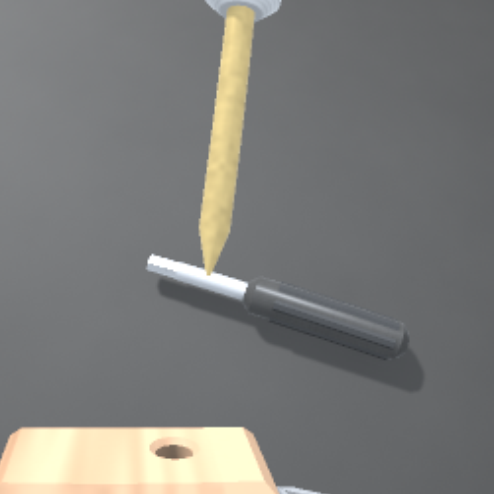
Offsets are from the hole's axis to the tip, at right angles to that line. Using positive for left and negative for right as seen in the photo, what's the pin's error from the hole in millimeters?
-3.2 mm
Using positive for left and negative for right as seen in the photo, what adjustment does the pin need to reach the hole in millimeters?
+3.2 mm
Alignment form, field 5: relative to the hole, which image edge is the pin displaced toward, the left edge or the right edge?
Right edge
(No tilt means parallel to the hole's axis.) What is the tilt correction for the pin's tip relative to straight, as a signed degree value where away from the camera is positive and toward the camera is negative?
+19°
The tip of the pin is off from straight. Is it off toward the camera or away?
toward
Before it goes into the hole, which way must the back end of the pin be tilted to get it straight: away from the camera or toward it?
The back end must be tilted 19° toward the camera.
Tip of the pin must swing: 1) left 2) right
2
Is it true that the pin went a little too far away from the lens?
No
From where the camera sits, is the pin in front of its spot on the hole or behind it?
in front
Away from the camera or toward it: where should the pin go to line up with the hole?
Away from it
